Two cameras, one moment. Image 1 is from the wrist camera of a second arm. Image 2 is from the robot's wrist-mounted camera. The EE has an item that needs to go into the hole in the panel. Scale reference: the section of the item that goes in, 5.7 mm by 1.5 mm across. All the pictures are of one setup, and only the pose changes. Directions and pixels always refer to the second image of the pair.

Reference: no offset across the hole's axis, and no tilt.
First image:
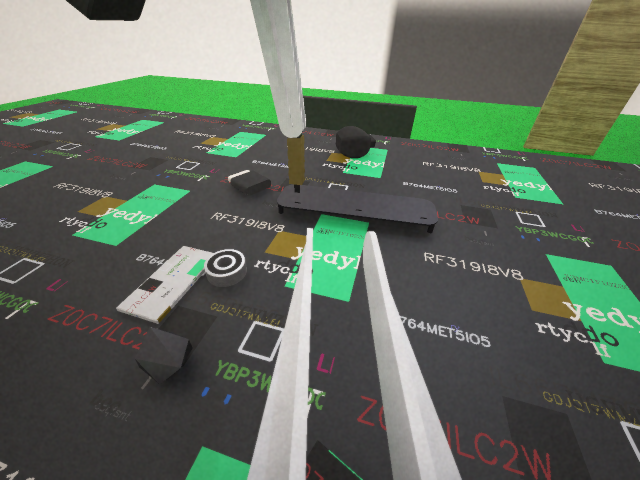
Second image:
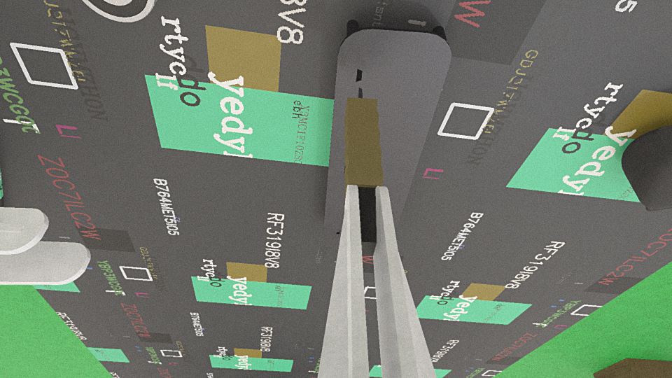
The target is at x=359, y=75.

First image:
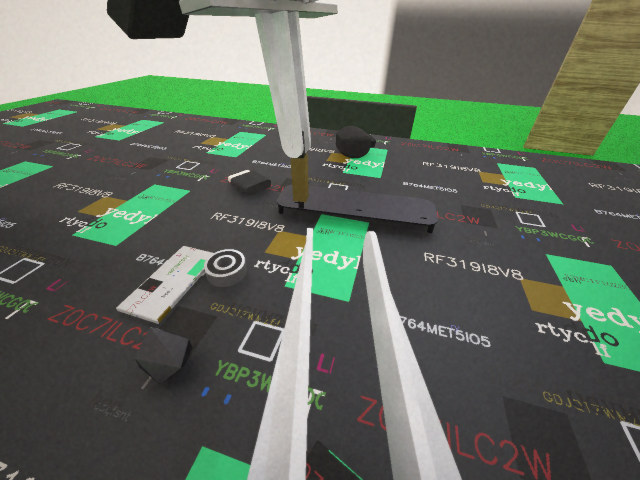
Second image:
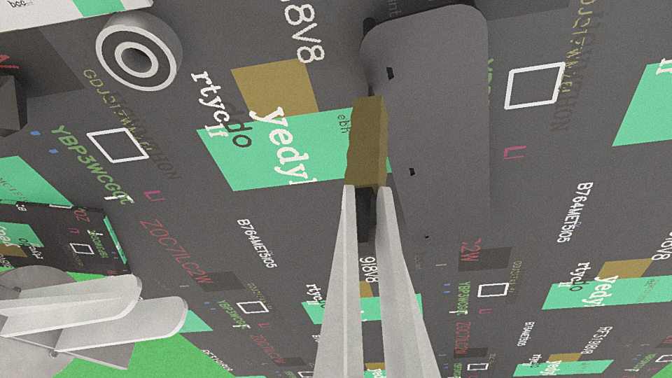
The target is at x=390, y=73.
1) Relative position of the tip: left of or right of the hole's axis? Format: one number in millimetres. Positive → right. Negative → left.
-8
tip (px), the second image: x=371, y=90
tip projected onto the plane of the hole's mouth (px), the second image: x=371, y=90

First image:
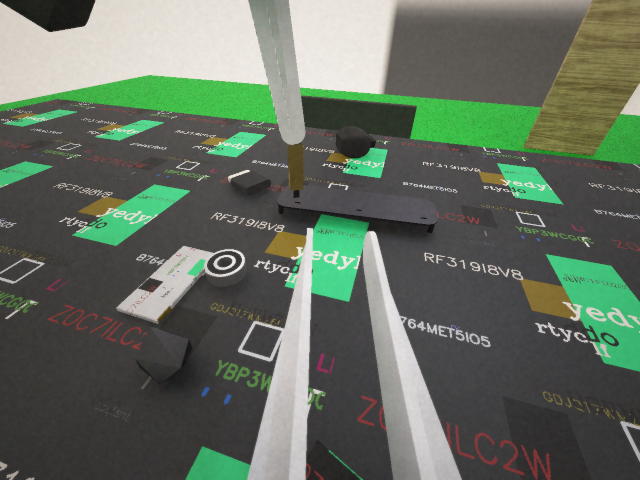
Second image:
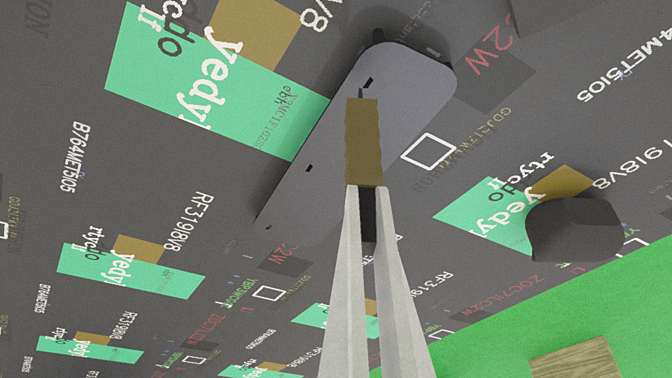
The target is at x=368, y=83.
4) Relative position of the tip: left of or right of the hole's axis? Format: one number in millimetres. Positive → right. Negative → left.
-4
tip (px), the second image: x=359, y=92
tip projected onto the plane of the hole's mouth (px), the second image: x=358, y=79

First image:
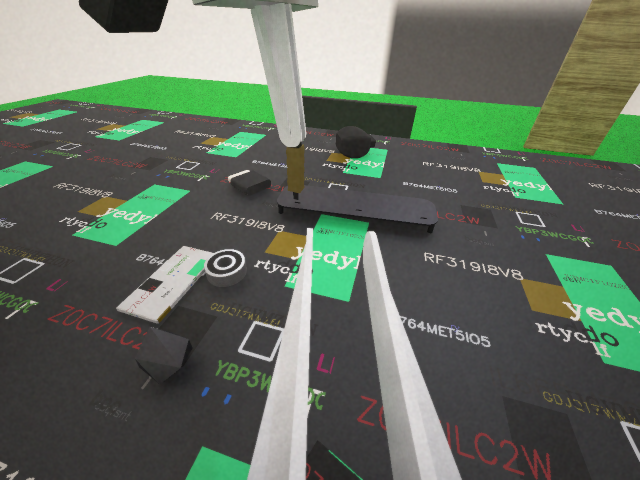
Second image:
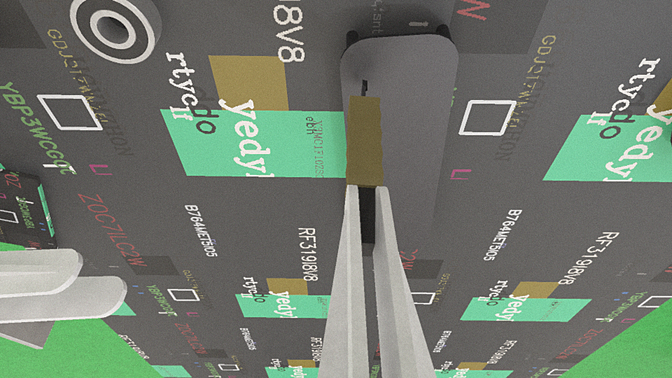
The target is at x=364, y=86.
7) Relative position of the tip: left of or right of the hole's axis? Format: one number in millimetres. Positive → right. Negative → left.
-1
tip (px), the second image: x=363, y=90
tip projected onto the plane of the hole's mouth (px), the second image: x=362, y=83

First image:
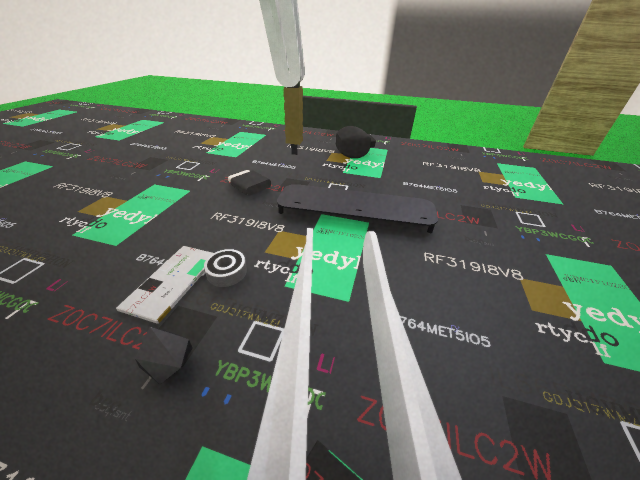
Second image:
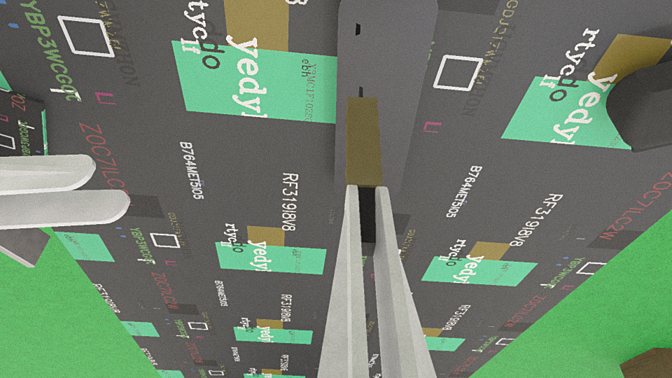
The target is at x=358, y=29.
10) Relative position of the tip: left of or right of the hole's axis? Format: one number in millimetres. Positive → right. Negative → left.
0
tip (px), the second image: x=360, y=91
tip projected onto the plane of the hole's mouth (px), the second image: x=358, y=27

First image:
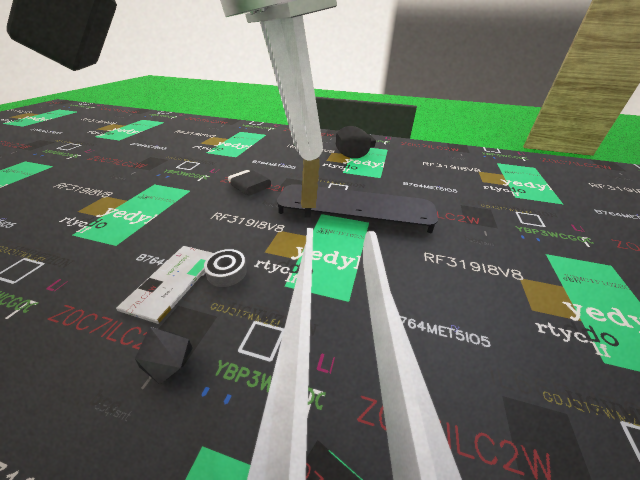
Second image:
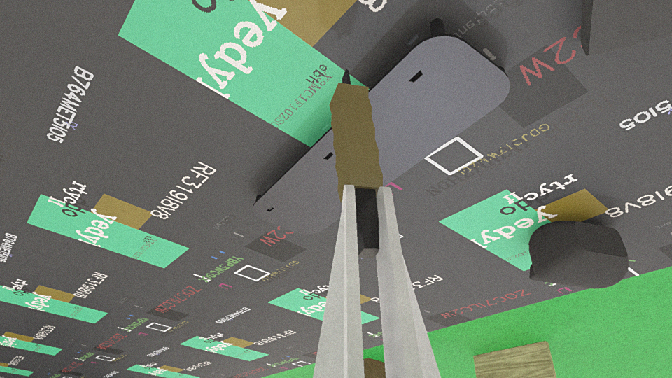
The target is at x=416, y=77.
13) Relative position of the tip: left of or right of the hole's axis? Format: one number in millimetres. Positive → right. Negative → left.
-28
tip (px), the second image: x=345, y=73
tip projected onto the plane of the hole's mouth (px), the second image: x=345, y=73
